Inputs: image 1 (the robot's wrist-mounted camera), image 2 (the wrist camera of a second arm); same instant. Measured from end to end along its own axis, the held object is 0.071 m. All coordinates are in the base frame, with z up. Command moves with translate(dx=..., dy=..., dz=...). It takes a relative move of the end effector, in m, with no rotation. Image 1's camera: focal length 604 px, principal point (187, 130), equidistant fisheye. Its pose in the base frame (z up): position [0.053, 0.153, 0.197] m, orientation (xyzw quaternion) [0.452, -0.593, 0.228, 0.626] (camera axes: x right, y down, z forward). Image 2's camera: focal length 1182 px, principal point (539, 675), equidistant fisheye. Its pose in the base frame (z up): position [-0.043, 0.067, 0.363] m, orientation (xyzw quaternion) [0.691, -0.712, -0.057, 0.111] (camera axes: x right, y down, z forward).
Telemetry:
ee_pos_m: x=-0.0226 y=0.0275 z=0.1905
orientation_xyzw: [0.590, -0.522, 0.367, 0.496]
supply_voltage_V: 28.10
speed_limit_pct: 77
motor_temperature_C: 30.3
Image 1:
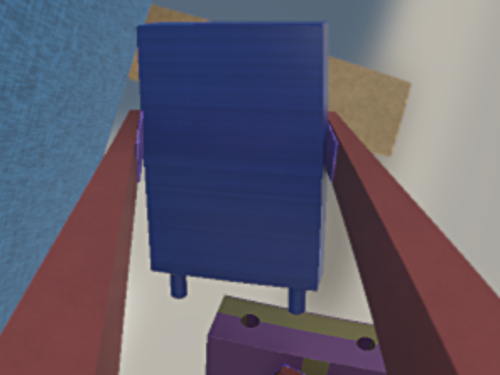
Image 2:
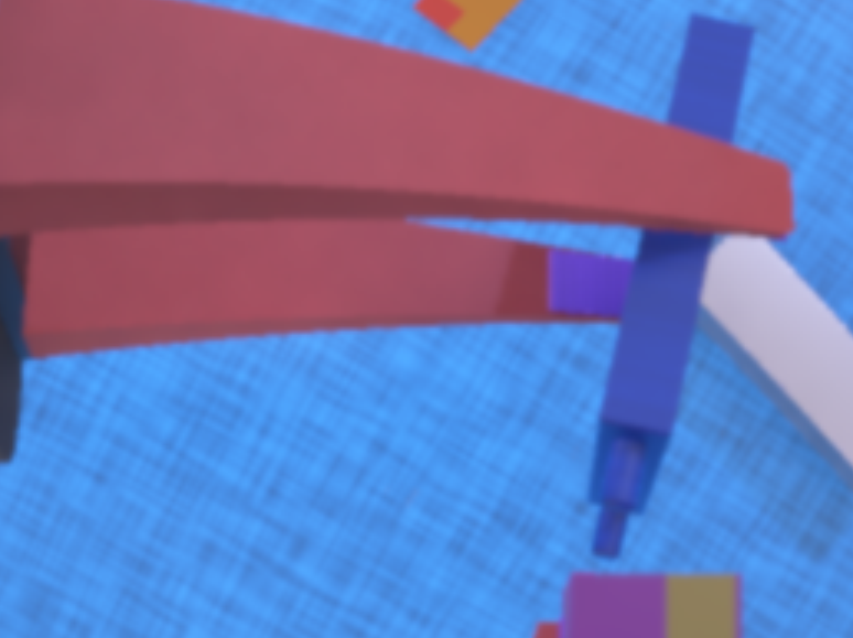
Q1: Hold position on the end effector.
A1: translate(dx=0.0000, dy=0.0000, dz=0.0000)
